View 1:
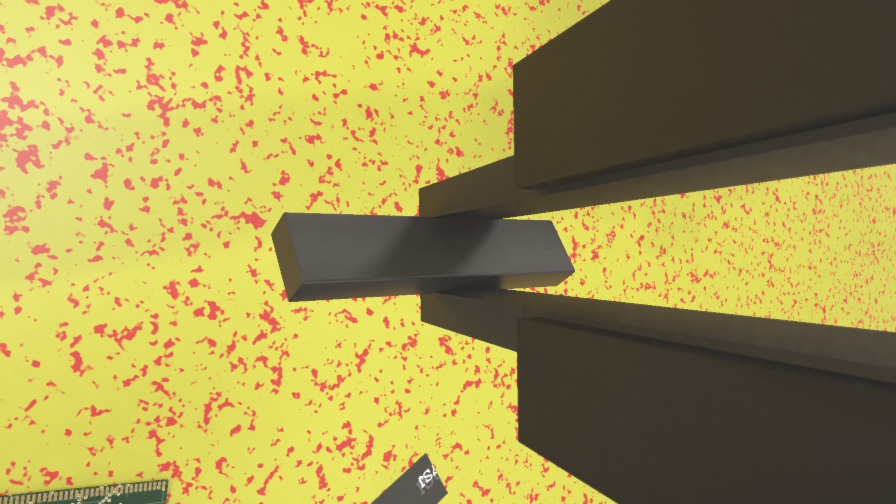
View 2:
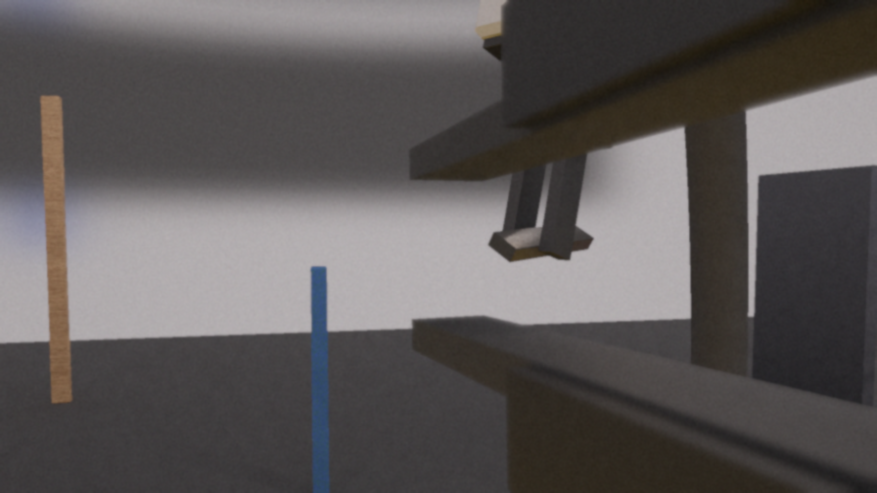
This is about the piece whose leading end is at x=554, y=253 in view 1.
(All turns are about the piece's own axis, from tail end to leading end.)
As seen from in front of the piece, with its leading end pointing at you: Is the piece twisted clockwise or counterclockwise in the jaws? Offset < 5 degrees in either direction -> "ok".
clockwise
